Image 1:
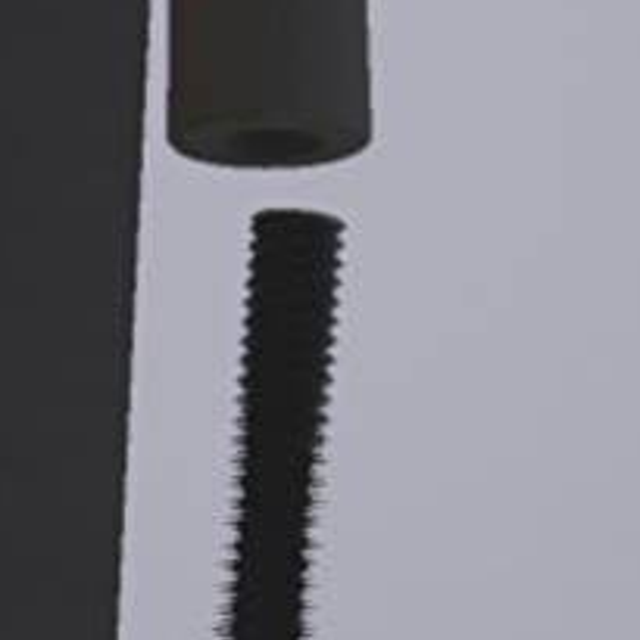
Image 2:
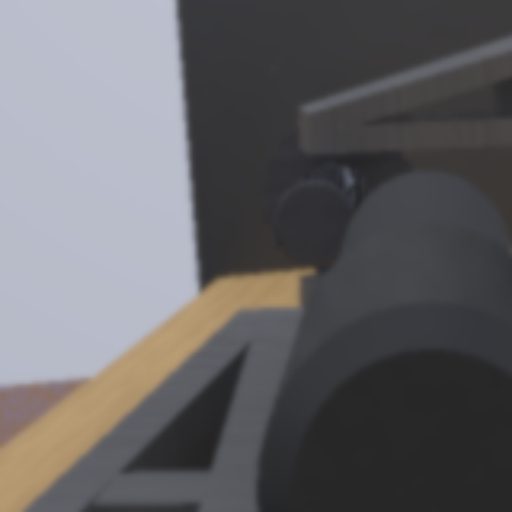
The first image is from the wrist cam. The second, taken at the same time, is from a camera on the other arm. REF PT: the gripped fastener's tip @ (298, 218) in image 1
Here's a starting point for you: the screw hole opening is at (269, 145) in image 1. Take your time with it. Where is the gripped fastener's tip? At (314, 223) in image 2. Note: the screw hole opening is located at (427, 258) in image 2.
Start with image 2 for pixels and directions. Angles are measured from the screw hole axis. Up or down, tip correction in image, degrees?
Down 6°
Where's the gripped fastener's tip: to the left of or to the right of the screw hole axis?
Left
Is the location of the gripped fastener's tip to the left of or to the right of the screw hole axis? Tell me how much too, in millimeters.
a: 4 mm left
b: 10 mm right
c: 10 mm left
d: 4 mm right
c
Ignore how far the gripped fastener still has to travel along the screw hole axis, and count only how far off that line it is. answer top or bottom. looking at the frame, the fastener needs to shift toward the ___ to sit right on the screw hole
bottom
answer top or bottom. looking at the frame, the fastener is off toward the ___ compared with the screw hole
top
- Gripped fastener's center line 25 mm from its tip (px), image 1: (271, 542)
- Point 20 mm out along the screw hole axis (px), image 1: (273, 420)
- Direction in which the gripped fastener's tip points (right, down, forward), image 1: [0.11, -0.95, 0.31]
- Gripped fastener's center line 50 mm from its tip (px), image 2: (339, 192)
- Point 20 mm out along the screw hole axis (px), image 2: (426, 218)
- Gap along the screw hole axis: 3 mm
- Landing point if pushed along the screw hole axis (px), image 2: (312, 230)
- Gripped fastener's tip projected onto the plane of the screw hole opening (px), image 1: (297, 179)
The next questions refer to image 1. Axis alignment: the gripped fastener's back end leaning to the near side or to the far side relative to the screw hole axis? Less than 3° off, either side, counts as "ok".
ok
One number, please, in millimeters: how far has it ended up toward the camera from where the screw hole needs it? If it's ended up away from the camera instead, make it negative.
-11 mm
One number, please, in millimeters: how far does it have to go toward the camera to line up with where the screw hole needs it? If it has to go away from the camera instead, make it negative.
+11 mm
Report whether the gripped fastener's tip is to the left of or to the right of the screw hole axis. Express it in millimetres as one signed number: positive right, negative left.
2
